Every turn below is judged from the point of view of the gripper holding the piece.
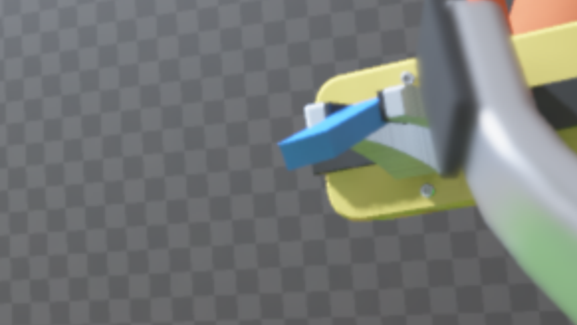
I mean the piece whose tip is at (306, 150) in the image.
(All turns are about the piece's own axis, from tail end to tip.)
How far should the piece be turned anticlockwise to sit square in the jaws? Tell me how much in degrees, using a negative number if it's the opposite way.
5
